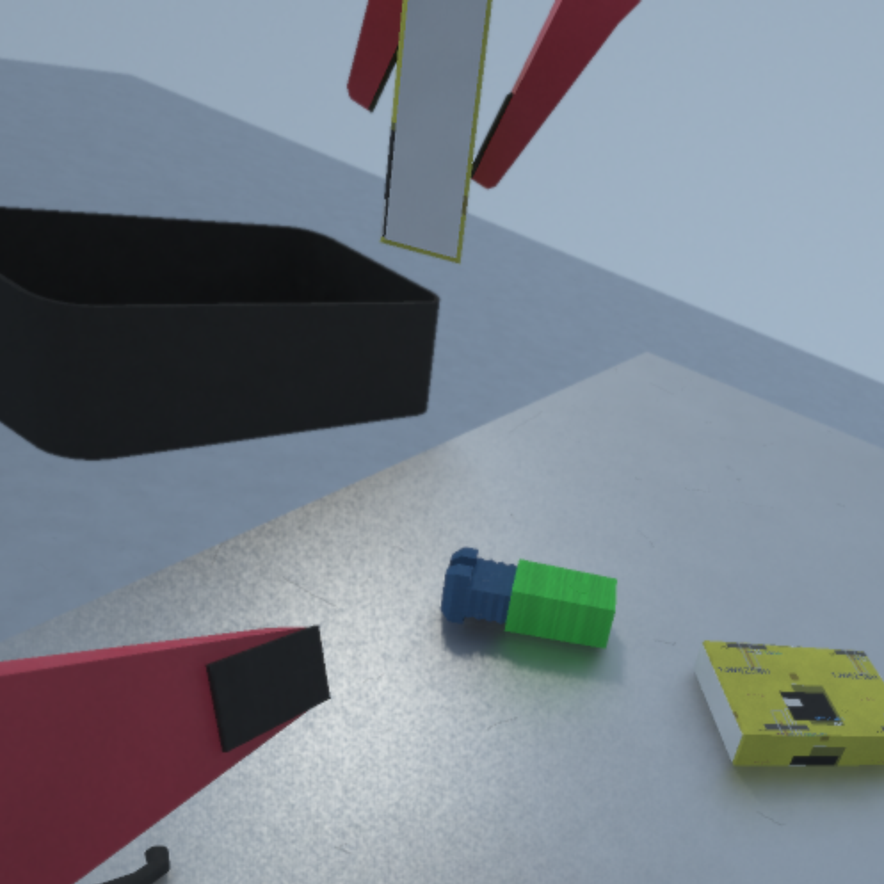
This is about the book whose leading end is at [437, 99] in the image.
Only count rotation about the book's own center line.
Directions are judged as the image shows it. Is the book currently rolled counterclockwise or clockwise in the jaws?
counterclockwise
